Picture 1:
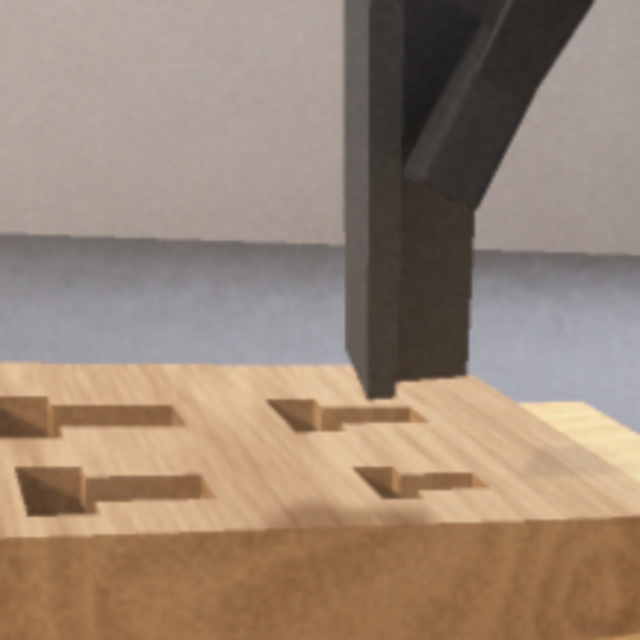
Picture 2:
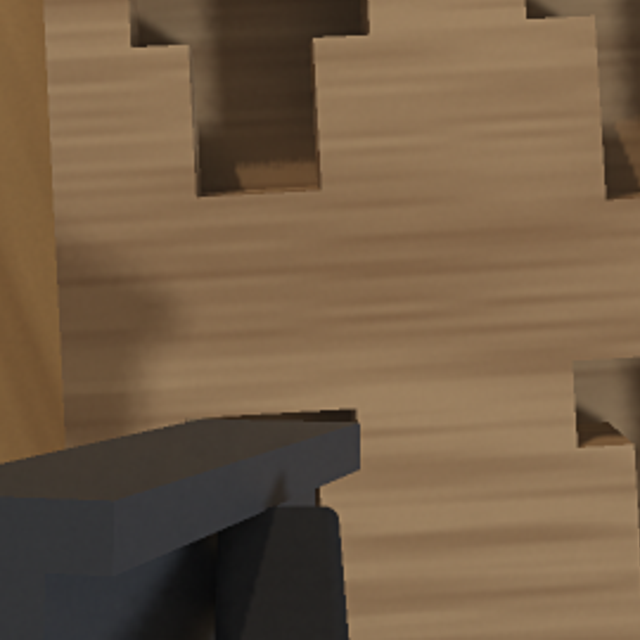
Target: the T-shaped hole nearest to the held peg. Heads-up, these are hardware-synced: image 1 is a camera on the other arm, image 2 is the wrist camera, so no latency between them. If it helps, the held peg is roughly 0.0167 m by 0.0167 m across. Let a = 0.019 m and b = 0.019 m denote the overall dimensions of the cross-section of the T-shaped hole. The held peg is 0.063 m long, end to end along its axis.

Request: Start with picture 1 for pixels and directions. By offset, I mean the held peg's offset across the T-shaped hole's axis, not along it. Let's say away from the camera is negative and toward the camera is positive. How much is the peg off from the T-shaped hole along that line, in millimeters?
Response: +0.7 mm
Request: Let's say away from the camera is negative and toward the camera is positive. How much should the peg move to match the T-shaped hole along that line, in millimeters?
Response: -0.7 mm
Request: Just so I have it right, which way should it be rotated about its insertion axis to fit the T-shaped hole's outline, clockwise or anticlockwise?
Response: Anticlockwise
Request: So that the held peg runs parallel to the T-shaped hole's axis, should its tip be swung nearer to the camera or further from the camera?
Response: Nearer
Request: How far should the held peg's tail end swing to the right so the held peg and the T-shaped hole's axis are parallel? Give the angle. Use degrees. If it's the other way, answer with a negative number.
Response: 1
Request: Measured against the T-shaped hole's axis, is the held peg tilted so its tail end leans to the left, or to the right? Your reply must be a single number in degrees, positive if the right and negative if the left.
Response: -1
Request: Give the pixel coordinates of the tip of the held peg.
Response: [409, 369]
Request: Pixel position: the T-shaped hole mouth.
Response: [425, 481]
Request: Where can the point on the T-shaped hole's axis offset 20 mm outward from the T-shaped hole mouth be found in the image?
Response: [431, 358]
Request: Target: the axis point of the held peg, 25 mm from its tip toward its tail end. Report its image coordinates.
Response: [412, 219]
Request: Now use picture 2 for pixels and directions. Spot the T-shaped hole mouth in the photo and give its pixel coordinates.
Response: [275, 500]
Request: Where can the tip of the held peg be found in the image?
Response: [278, 506]
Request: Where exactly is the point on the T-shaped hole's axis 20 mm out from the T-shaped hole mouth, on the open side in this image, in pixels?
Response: [277, 546]
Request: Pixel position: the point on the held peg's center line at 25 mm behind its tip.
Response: [193, 543]
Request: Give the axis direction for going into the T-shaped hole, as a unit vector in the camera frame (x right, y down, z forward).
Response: [-0.03, 0.03, 1.00]
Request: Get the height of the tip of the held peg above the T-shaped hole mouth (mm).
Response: 18.1
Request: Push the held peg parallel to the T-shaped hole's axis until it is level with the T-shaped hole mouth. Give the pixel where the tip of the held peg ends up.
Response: [277, 468]
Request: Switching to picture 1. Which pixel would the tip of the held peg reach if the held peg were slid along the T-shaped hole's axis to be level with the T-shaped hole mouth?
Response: [403, 481]
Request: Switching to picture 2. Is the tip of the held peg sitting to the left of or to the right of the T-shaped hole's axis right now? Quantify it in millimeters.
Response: 0.2 mm right
